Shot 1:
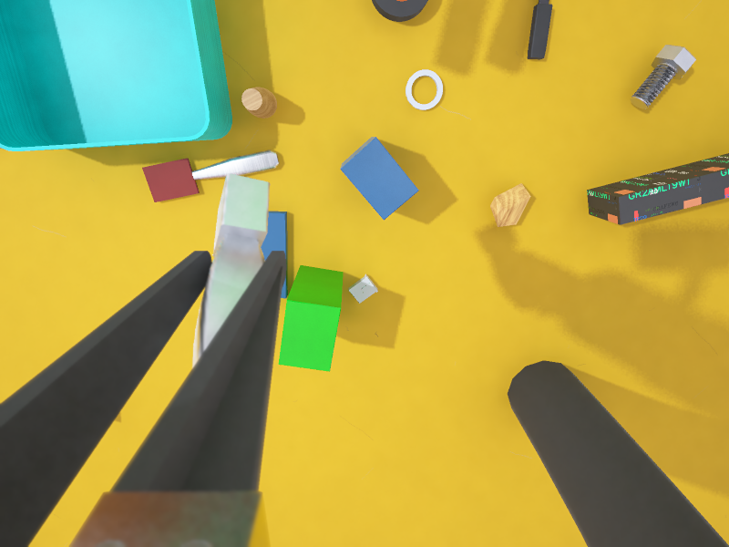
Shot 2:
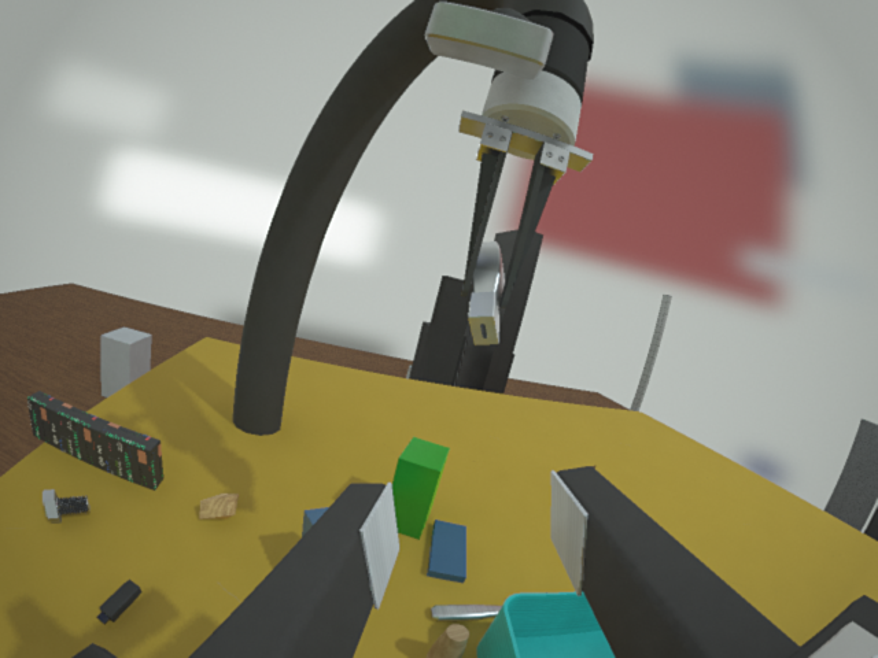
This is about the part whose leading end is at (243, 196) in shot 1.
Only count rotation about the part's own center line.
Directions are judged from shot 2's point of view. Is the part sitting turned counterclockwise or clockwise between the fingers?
counterclockwise
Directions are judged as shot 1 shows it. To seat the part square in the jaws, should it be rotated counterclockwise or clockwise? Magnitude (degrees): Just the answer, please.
counterclockwise, 25°
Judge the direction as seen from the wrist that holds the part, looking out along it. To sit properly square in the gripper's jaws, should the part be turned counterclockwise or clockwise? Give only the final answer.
counterclockwise
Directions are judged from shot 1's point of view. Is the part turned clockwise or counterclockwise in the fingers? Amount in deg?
clockwise, 25°
